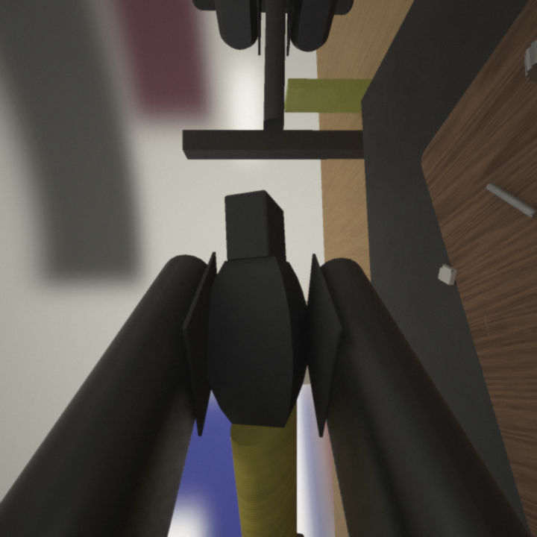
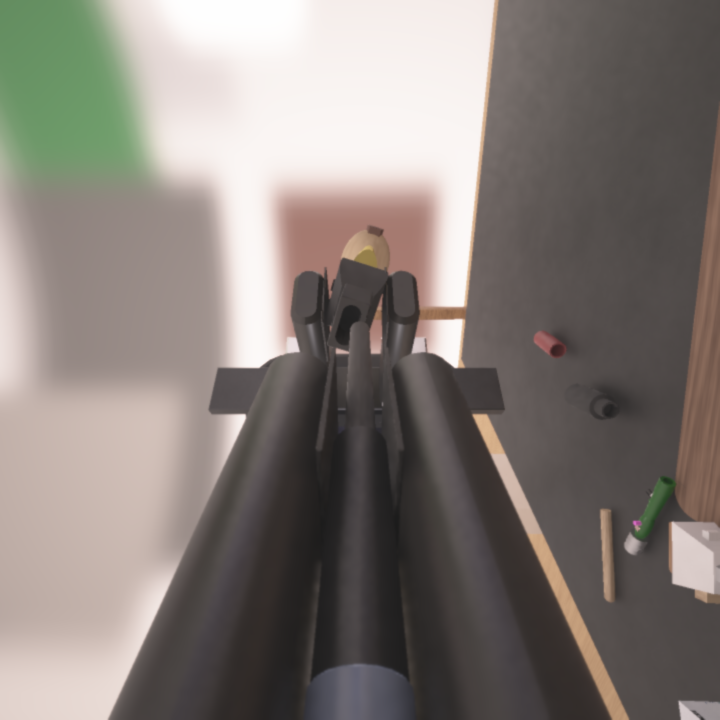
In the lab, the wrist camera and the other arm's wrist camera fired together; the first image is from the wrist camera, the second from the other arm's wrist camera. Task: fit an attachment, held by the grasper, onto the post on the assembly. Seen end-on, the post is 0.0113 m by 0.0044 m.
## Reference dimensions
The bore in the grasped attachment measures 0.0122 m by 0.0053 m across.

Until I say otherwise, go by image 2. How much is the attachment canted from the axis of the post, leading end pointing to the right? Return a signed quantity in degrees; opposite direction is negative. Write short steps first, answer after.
Leading end at (348,325)
50 mm back along its center line: (360,279)
If it were straight, that would be at (351,278)
The difference has a component of 8.9 px to the right
At about 2.57 px/mm, that's 8.9 / 2.57 = 3.5 mm
Its rear end leans asin(3.5 / 50) = 4° that way, so its leading end points to the left
So: -4
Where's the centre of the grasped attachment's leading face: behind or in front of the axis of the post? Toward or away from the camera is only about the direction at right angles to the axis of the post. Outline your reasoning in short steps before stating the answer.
Image 2: leading end at (348,325), post at (360,344)
Image 1: leading end at (256,203), post at (273,133)
Let g be the gap along the axis, d the offset away from image 2's camera, and s the offset to the right in image 2
s ≈ -3.2 mm
In image 2 it looks 5.1 mm out along the axis: 0.41 g - 0.91 d - 0.04 s = 5.1
In image 1 it looks 13.6 mm out along the axis: 0.87 g - 0.49 d - 0.01 s = 13.6
Solving: g = 16.8 mm, d = 2.1 mm
So: behind
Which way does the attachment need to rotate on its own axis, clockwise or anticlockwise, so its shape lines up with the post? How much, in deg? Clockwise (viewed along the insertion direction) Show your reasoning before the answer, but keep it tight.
Across its leading end, its midline runs from (333,321) to (362,330)
Matched to the post, that would run from (332,325) to (363,326)
So it's rolled about 17° anticlockwise
So: 17° clockwise
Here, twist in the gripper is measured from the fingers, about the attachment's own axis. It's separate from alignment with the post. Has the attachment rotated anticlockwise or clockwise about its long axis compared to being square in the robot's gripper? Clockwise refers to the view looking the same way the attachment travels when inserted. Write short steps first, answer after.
Across its leading end, its midline runs from (333,321) to (362,330)
Square in the fingers, that would run from (332,325) to (363,326)
So it's rolled about 17° anticlockwise
So: anticlockwise
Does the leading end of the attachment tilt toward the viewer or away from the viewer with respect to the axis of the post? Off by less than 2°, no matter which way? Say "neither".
neither
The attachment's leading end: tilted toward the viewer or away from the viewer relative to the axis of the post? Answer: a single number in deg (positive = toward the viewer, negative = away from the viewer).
0
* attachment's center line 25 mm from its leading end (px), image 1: (262,322)
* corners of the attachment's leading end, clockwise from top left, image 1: (223,195), (265,188), (284,210), (250,214)
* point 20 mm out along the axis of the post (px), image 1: (271,221)
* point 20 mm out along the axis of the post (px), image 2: (360,315)
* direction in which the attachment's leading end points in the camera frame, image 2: [-0.07, 0.44, -0.89]
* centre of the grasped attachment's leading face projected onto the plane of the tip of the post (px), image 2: (346,351)
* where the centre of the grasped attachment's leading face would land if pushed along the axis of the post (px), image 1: (258,127)
